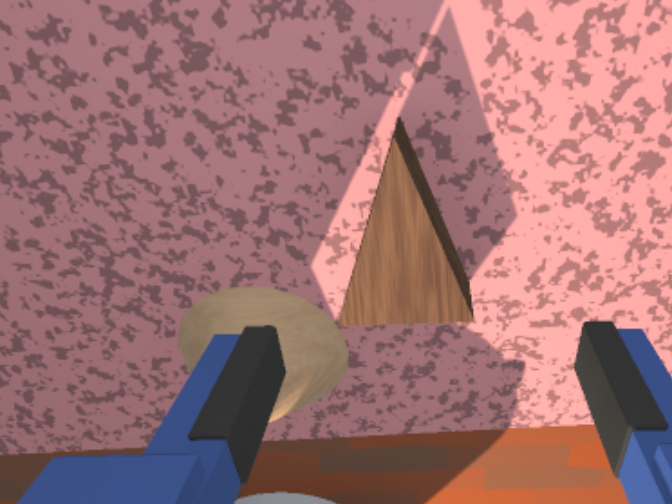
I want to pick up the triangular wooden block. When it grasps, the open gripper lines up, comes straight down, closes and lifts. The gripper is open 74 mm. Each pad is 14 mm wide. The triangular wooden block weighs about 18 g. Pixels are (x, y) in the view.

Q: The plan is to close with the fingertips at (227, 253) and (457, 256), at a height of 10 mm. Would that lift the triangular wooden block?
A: No
